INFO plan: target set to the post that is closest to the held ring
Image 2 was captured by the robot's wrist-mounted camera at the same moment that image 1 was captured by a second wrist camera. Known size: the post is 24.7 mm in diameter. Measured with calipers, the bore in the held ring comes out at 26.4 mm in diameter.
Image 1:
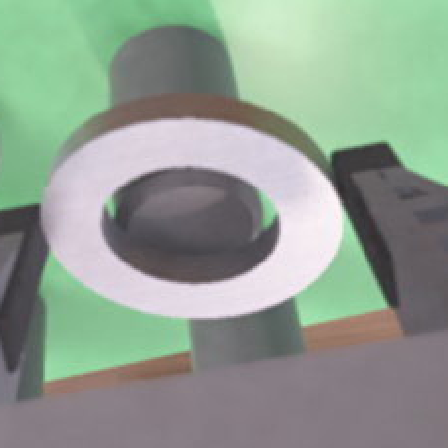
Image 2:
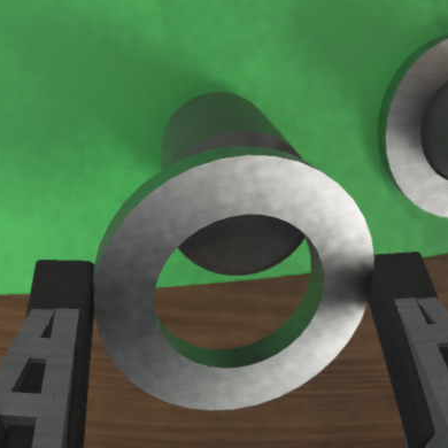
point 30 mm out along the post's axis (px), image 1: (212, 407)
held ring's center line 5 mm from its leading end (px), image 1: (190, 225)
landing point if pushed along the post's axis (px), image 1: (189, 185)
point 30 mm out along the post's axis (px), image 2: (280, 303)
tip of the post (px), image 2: (243, 210)
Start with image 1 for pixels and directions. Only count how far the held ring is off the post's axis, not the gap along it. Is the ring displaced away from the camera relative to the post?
No
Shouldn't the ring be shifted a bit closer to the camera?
No
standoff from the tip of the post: 3 mm
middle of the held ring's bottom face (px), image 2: (232, 279)
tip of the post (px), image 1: (190, 231)
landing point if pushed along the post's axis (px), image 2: (230, 271)
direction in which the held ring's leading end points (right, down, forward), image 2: [-0.13, -0.18, 0.98]
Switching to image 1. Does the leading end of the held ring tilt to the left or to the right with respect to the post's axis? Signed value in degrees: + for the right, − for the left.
+7
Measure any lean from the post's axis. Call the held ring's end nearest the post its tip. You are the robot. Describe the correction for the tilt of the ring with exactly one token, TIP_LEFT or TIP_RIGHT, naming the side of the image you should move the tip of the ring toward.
TIP_LEFT
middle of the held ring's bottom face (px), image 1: (191, 199)
